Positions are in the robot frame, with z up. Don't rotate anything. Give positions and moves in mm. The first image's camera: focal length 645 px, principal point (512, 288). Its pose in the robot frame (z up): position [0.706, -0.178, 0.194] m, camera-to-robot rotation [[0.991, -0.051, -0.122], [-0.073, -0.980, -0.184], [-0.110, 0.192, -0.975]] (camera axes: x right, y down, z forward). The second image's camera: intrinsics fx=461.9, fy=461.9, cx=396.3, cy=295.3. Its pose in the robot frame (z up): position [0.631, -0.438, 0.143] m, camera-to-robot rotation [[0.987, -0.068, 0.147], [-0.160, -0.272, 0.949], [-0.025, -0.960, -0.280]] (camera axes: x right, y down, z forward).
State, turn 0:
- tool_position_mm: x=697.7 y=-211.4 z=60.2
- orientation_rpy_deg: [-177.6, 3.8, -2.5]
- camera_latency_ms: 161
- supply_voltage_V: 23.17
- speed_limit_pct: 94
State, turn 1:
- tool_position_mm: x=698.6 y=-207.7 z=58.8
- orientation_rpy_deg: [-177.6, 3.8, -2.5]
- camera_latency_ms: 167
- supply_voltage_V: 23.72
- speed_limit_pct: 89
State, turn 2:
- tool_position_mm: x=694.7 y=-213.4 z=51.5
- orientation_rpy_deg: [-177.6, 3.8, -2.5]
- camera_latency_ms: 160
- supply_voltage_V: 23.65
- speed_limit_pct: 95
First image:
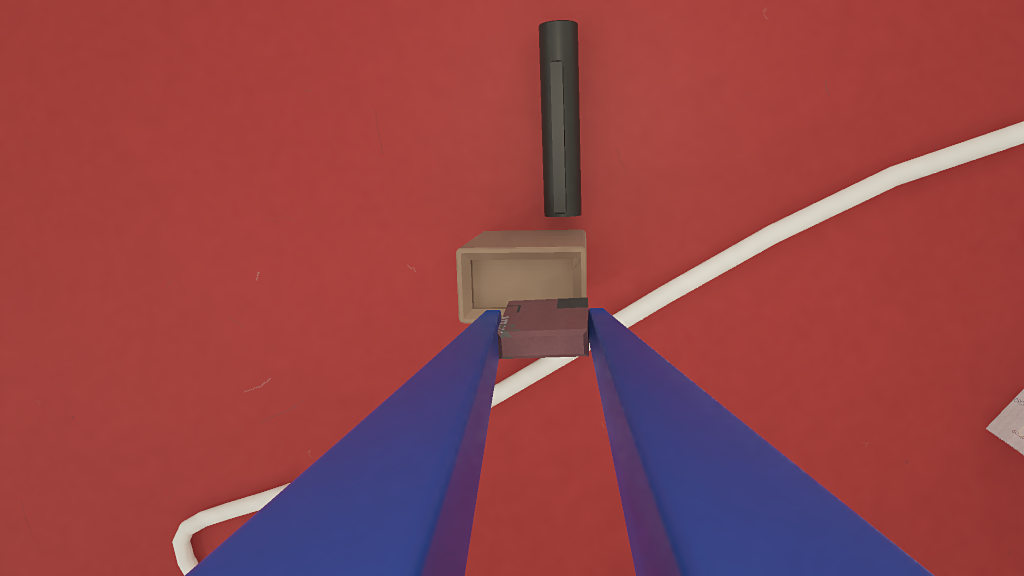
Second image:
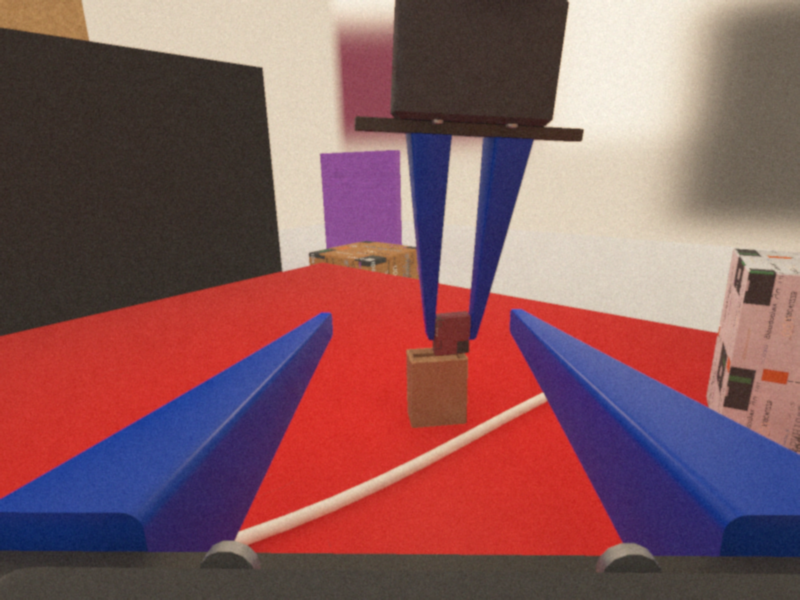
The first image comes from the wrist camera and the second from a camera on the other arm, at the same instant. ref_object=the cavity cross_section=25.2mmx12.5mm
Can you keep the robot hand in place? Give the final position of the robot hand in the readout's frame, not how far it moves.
x=694.7 y=-213.4 z=51.5
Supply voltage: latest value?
23.65 V
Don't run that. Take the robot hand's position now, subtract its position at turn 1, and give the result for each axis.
x=-3.9 y=-5.7 z=-7.3
